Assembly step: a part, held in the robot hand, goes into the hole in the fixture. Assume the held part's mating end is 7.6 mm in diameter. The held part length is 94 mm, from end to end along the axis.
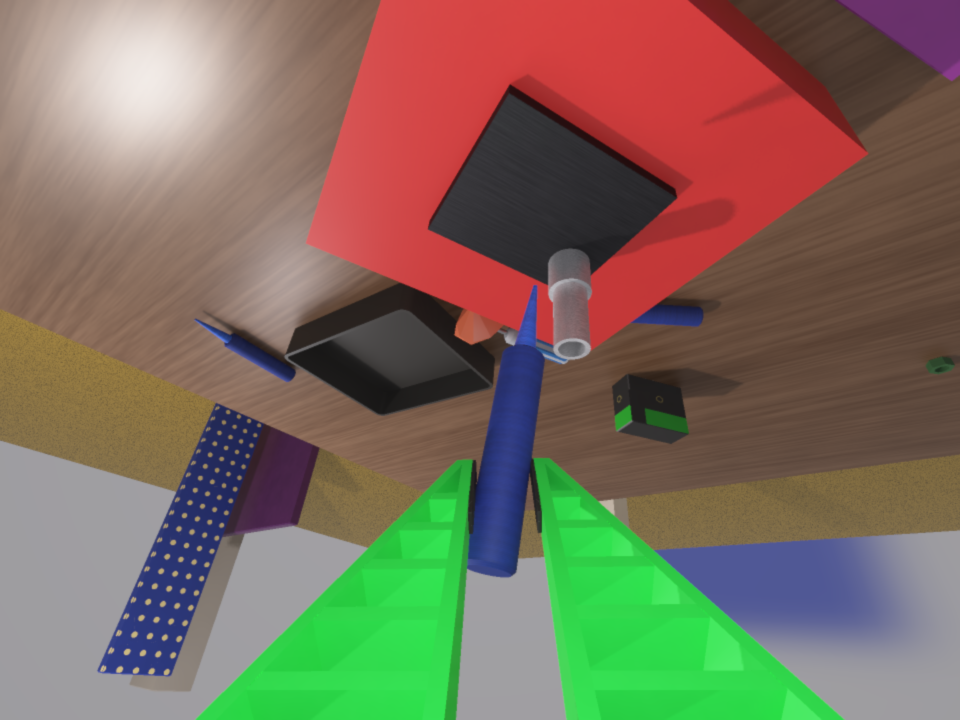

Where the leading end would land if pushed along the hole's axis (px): [535, 285]

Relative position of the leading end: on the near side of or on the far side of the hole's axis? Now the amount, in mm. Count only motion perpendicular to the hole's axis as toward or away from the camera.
Near side, 39 mm

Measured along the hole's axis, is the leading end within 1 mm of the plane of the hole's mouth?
Yes
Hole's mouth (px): [572, 349]
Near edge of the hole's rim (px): [572, 341]
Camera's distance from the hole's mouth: 19.7 cm

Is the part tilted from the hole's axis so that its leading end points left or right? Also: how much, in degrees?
Right, 6 degrees

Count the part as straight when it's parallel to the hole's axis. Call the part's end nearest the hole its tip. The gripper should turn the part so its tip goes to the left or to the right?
So the tip goes to the left.
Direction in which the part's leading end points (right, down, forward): [0.19, -0.82, 0.54]
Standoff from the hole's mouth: 0 mm
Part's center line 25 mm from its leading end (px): [525, 343]
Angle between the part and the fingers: 40 degrees

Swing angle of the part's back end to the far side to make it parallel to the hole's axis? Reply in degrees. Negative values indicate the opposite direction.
1

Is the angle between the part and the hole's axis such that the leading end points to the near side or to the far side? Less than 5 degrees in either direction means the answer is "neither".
neither
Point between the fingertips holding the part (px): [503, 468]

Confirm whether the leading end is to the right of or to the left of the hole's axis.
Left

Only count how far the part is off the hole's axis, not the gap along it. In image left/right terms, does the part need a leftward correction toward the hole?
No
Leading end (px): [535, 286]
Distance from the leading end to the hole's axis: 41 mm
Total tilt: 6 degrees
